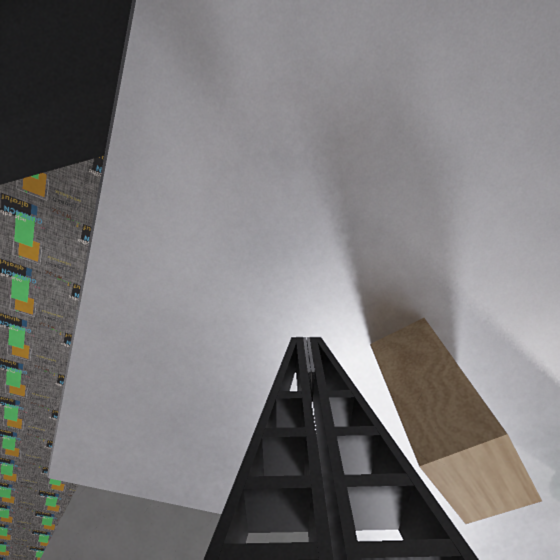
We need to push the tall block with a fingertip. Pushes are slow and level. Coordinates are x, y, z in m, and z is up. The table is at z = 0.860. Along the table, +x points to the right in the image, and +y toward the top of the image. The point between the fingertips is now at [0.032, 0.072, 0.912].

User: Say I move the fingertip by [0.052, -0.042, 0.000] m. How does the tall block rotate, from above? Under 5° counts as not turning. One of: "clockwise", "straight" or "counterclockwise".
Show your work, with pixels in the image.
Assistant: The push goes from [305, 351] to [425, 427].
In the image, it goes mostly right.
The center of mass is at [442, 411]. Projected to the push's height, it's at [461, 445].
The push's line passes through the center of mass.
Pushing right, through the center of mass, slides it with almost no turn.
Answer: straight

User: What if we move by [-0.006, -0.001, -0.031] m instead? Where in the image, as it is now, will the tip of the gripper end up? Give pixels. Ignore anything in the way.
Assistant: [284, 304]

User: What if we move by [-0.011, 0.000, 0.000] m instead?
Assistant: [275, 351]
